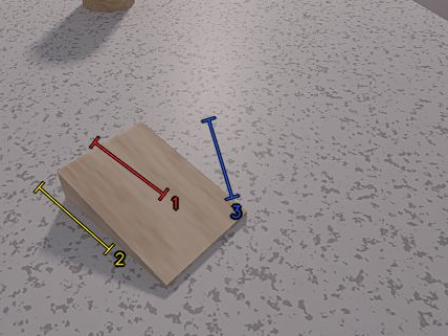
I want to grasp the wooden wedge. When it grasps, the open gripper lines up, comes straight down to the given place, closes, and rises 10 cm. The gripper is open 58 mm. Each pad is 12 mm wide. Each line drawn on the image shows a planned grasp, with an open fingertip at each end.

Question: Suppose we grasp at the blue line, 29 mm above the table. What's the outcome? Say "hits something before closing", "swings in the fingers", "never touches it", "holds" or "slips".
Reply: never touches it
